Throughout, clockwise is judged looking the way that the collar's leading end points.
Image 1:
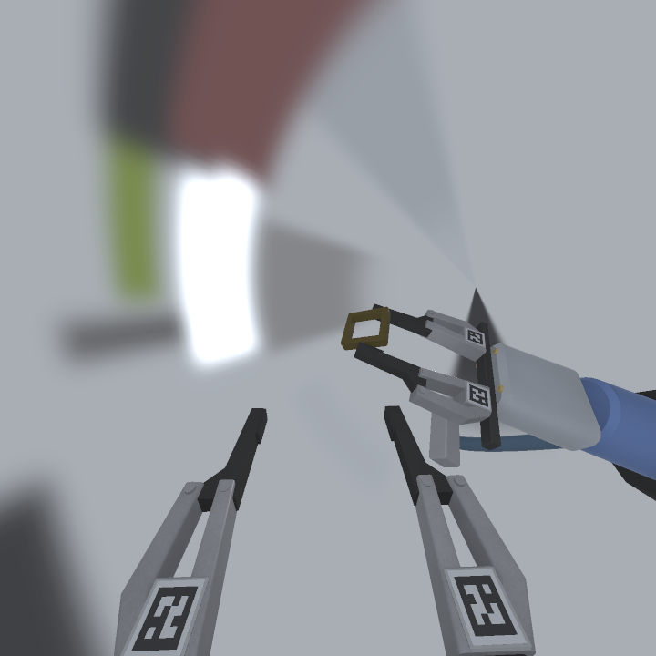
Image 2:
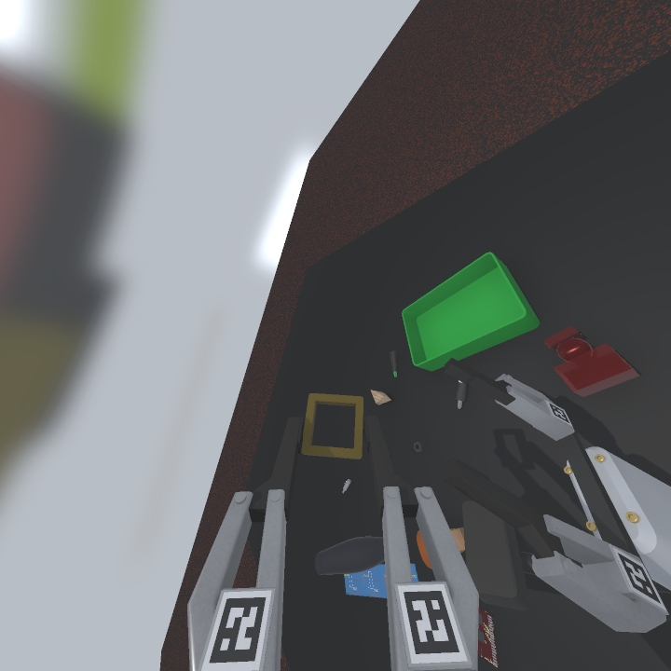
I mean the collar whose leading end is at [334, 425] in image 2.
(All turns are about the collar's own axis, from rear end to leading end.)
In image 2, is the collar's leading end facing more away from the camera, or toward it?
Away

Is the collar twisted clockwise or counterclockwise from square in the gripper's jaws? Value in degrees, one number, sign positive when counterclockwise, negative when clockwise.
-6
